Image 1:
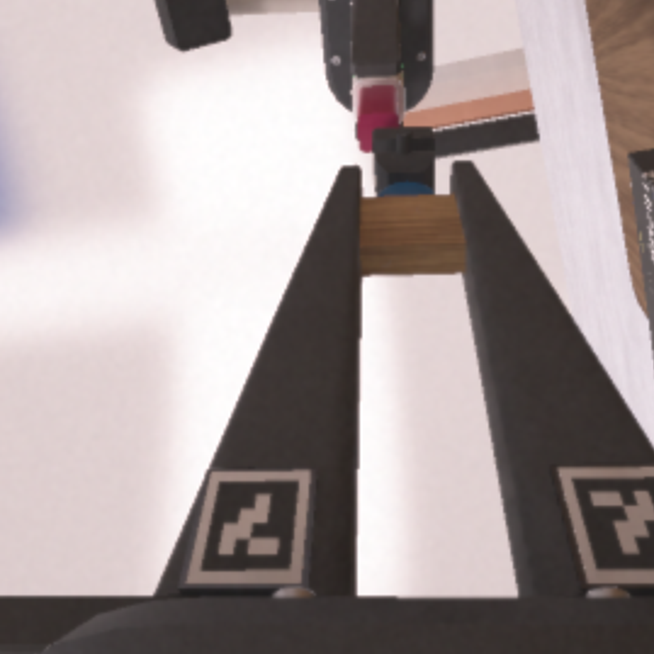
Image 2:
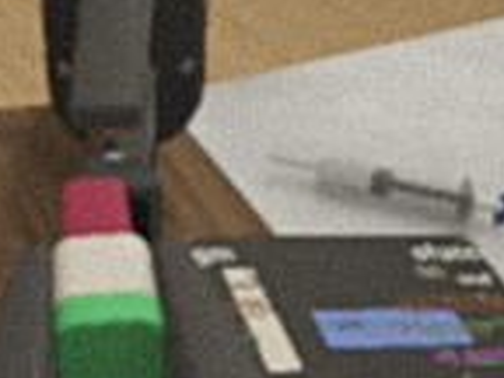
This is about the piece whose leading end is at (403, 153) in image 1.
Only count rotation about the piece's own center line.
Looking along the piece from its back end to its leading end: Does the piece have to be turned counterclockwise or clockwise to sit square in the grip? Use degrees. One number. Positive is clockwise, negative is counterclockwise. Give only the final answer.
0
